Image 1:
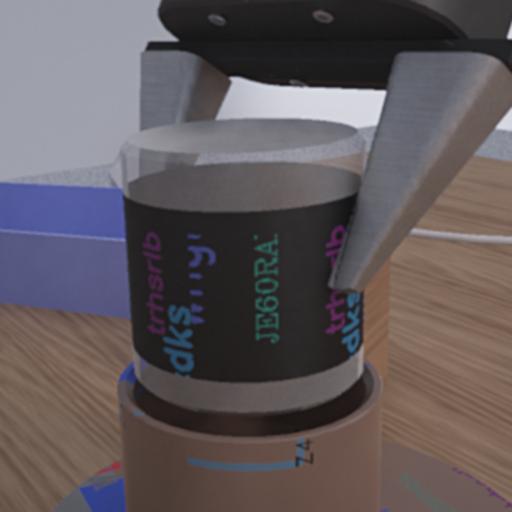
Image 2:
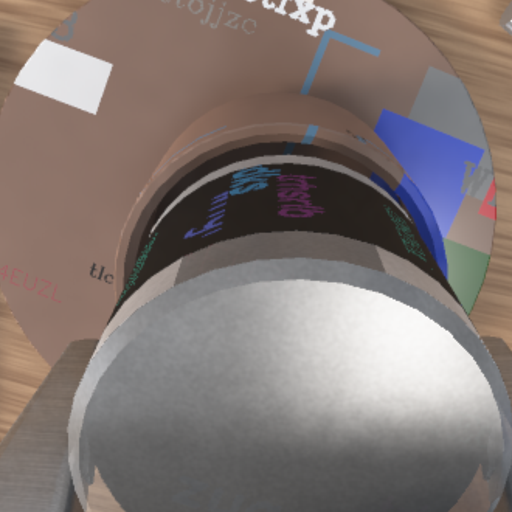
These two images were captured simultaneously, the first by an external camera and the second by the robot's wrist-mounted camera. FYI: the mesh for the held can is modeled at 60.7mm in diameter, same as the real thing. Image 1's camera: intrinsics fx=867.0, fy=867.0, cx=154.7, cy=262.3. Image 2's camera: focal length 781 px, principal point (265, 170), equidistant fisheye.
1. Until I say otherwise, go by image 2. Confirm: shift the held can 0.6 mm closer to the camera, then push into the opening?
Yes. It's already straight, so go ahead.
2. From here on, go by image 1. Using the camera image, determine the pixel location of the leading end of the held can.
(247, 367)
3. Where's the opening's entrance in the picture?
(247, 377)
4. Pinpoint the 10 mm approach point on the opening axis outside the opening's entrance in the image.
(246, 343)
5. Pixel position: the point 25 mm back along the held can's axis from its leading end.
(244, 279)
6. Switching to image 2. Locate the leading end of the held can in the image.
(284, 297)
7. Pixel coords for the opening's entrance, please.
(281, 290)
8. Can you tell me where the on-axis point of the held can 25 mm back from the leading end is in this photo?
(286, 351)
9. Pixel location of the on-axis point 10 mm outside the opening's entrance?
(282, 309)
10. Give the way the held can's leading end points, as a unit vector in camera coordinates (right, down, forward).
[0.00, -0.23, 0.97]
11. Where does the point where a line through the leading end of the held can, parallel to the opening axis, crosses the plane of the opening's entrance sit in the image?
(283, 293)
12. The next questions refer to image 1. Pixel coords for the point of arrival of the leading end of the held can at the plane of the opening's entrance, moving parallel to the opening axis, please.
(247, 376)
